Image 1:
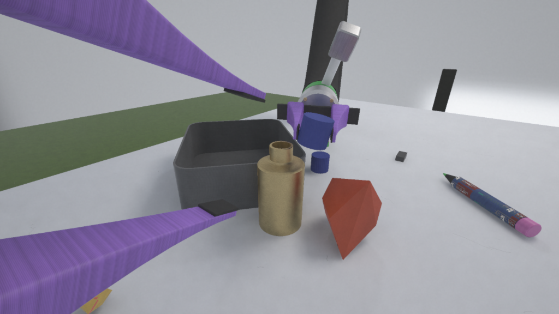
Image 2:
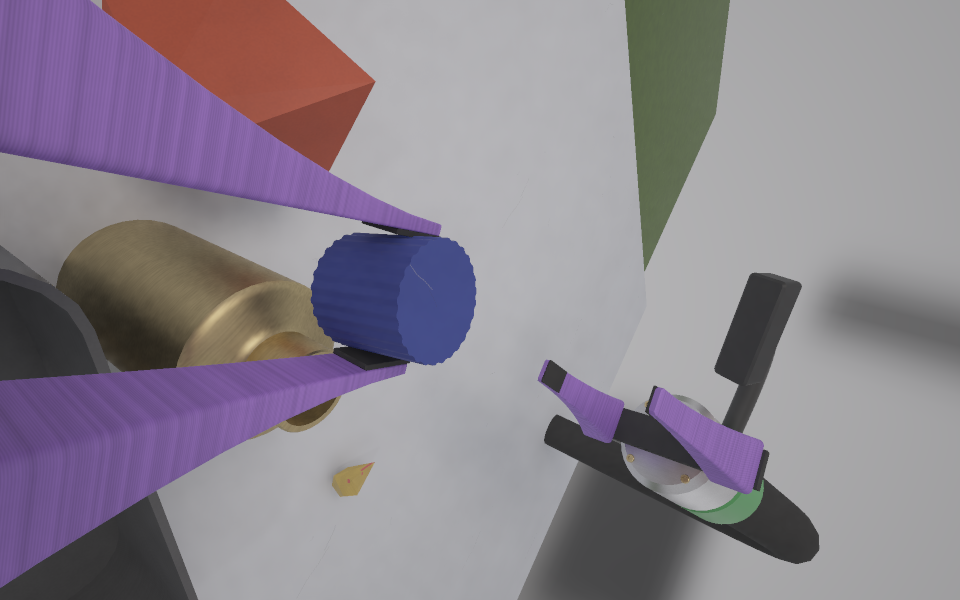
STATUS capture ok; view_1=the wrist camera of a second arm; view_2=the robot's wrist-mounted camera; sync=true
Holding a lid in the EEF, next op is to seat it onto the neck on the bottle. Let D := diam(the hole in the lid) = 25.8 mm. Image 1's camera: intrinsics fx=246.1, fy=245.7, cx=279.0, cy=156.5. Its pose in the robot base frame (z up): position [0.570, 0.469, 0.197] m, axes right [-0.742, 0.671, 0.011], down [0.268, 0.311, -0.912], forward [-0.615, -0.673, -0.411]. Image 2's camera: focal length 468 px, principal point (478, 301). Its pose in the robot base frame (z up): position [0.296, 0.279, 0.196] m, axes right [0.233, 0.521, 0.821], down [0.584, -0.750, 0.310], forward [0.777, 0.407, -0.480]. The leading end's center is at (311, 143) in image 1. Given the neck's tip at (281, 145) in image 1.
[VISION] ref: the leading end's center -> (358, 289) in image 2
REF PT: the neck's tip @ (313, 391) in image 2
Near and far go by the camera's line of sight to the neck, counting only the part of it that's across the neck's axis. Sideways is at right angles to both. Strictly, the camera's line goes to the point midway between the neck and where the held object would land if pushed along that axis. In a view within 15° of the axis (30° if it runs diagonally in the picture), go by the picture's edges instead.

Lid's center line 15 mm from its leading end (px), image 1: (315, 130)
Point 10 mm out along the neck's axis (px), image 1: (281, 136)
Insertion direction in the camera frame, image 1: [-0.01, 0.91, 0.41]
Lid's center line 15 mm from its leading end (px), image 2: (399, 295)
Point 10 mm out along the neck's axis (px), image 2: (336, 406)
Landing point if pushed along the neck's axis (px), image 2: (346, 284)
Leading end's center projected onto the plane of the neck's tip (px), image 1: (311, 148)
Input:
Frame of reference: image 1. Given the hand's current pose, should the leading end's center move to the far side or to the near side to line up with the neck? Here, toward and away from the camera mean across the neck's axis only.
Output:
Far side
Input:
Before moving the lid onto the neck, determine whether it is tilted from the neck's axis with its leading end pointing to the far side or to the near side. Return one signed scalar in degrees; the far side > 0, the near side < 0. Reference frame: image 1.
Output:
-1
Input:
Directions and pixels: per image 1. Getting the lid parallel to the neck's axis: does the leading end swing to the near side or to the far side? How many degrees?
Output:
1° to the far side
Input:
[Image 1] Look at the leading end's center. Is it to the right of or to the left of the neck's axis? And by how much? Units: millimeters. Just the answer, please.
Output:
31.5 mm right
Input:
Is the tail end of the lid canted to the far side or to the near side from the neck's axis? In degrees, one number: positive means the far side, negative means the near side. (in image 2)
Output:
-7
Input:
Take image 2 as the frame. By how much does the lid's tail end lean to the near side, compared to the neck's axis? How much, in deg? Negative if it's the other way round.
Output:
+7
